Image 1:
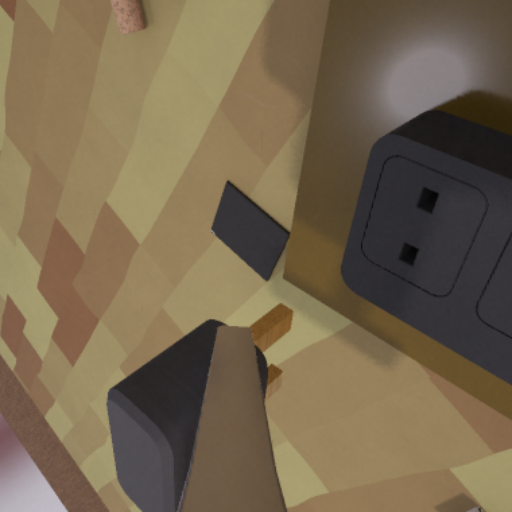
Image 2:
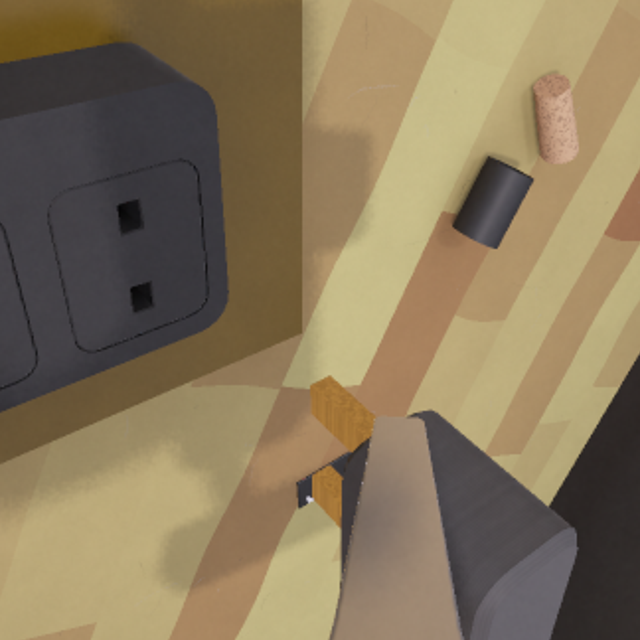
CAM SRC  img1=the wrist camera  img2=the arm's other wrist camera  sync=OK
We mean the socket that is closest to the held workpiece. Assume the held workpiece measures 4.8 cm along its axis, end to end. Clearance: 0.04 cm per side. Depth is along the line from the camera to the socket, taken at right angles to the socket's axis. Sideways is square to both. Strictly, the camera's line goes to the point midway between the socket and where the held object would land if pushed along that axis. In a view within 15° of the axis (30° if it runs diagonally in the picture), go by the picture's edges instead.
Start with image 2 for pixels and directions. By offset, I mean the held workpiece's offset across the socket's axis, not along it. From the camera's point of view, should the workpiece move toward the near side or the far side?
Toward the far side.
